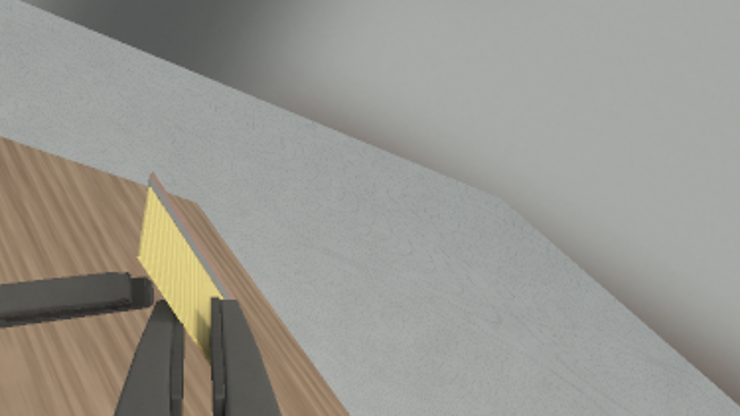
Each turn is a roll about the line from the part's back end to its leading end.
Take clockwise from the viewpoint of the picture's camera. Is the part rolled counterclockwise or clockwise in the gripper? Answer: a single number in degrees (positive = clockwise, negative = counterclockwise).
-31.7
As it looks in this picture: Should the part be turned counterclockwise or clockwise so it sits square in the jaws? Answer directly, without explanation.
Clockwise
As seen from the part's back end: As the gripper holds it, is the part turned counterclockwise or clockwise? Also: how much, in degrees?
Counterclockwise, 31.7°
